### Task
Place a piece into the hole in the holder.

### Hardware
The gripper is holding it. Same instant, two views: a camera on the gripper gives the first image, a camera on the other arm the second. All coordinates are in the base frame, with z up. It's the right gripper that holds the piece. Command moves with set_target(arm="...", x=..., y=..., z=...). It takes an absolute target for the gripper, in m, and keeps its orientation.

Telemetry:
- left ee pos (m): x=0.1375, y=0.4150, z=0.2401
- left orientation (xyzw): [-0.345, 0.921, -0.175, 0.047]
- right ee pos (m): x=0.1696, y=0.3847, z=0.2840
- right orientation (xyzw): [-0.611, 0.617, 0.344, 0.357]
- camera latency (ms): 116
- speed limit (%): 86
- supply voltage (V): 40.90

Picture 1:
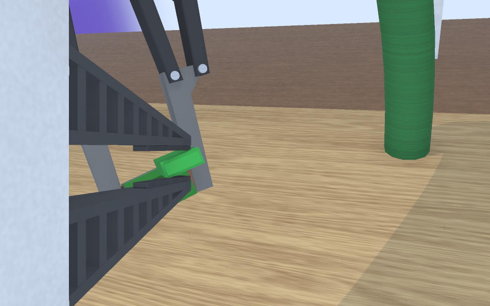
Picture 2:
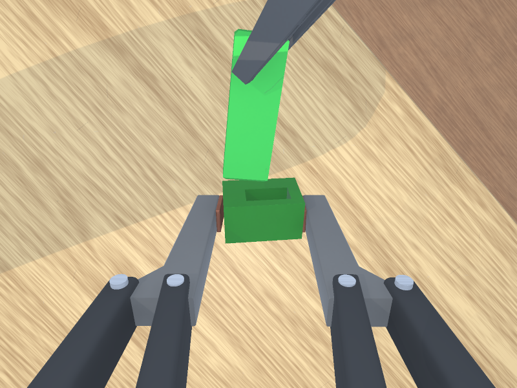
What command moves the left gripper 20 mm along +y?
set_target(arm="left", x=0.1375, y=0.4350, z=0.2401)
